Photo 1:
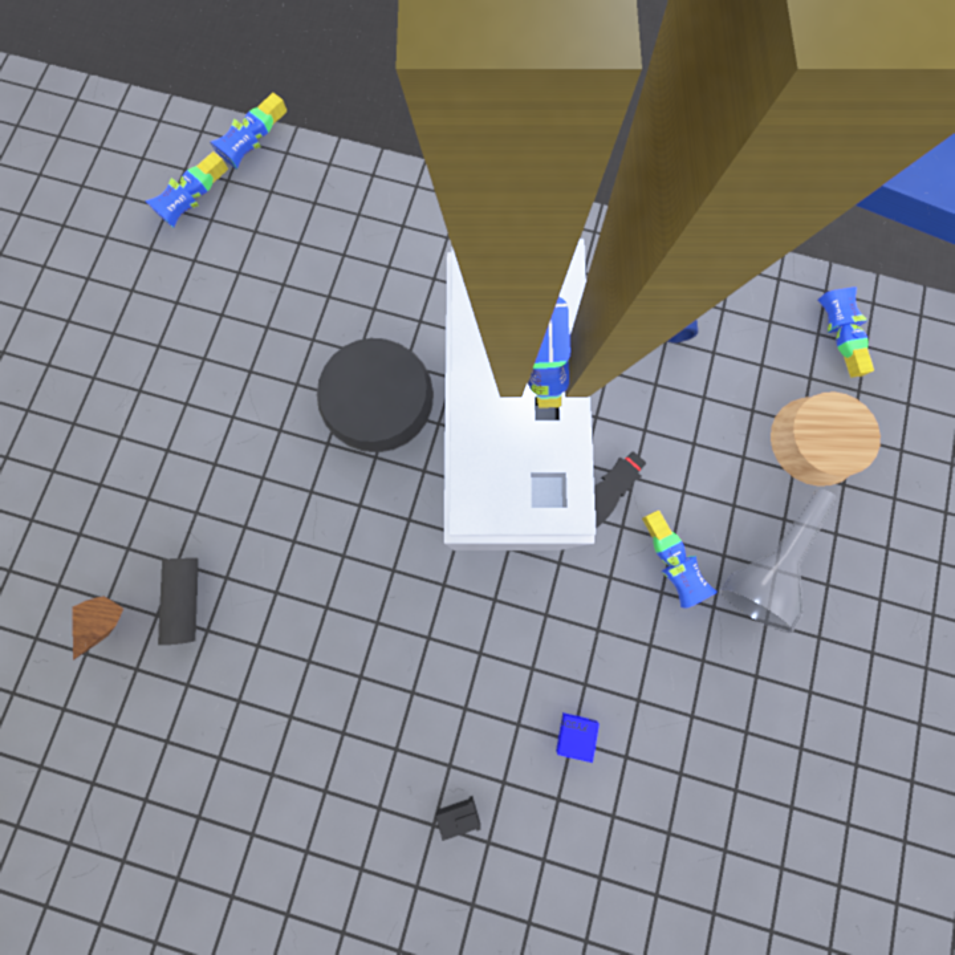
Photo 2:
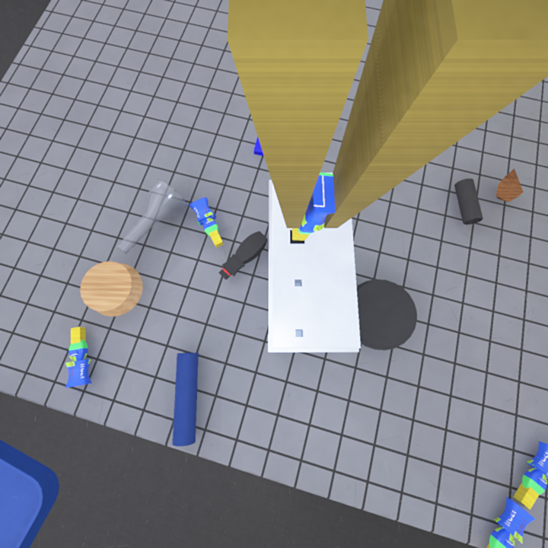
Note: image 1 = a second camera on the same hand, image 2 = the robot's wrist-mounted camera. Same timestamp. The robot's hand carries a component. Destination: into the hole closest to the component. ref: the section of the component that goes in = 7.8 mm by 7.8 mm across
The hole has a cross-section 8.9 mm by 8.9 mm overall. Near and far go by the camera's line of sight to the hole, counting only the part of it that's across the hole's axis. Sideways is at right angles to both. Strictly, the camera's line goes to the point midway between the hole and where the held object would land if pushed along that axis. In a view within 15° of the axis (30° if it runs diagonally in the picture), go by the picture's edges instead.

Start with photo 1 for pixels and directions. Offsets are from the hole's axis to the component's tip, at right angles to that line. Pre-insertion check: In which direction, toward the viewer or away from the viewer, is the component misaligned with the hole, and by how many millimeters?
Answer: Away from the viewer, 1.4 mm

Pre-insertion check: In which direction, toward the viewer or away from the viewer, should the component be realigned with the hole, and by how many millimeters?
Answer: Toward the viewer, 1.4 mm

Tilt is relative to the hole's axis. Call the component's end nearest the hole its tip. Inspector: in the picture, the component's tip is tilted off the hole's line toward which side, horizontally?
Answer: Right

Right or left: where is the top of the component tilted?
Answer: left
